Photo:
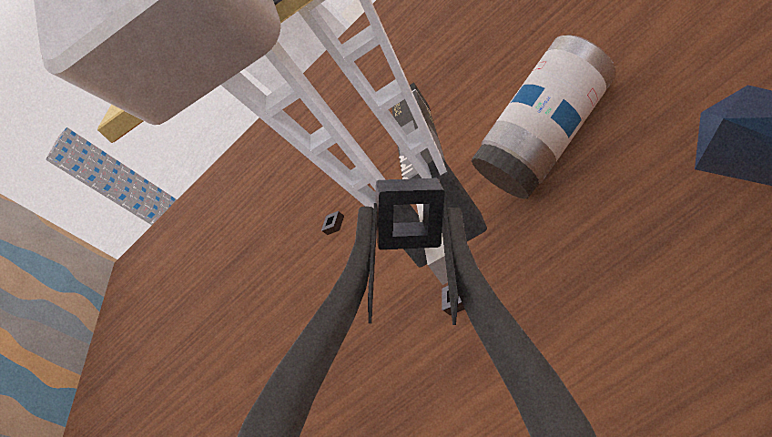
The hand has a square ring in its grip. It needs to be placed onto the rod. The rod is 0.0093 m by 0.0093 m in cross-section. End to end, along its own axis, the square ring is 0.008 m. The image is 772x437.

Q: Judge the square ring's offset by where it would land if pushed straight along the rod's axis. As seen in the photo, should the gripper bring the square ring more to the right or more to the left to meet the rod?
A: It should bring it more to the right.
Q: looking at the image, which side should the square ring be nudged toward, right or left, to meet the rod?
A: right
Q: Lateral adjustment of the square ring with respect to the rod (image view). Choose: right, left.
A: Right
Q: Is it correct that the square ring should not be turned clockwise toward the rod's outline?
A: Yes
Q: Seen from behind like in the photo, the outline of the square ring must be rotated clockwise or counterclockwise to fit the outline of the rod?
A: counterclockwise
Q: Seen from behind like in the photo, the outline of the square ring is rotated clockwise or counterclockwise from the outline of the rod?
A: clockwise
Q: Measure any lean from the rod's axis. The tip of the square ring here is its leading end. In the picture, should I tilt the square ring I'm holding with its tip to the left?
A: No
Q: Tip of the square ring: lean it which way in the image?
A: Right
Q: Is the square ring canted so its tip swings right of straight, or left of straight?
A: Left
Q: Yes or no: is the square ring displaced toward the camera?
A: Yes
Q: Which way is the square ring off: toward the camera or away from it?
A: Toward the camera, 25 mm.
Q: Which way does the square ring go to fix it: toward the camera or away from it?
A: Away from the camera, 25 mm.
